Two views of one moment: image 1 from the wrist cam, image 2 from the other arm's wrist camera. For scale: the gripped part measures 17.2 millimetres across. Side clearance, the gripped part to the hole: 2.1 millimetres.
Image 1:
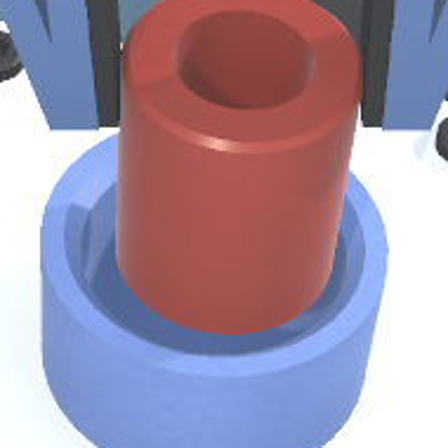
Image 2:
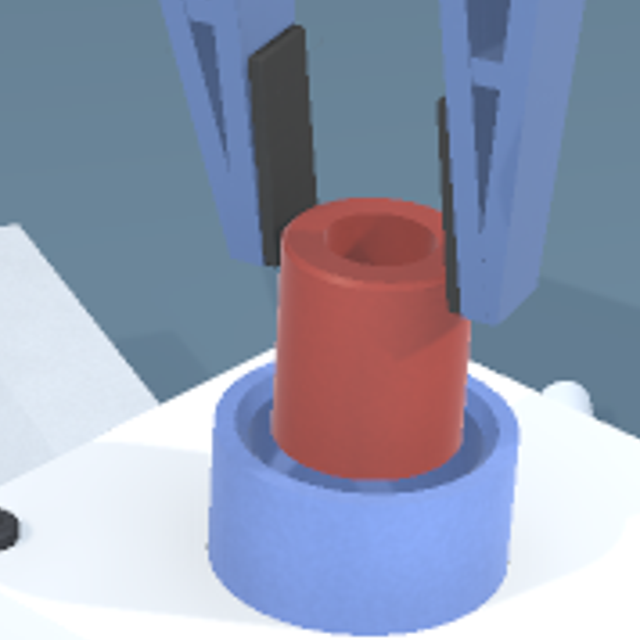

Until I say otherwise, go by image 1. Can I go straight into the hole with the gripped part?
Yes. It's lined up and straight, so guide it straight in.
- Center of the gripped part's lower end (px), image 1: [224, 250]
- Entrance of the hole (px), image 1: [215, 239]
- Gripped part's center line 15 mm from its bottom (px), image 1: [238, 107]
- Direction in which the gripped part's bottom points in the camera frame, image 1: [-0.08, 0.52, 0.85]
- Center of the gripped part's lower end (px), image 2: [367, 430]
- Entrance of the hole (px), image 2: [367, 424]
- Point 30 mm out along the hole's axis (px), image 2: [388, 126]
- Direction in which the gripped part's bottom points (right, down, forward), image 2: [-0.10, 0.88, 0.46]
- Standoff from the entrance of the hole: 0 mm
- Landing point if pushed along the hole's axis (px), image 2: [367, 432]
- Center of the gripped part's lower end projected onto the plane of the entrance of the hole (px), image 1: [224, 251]
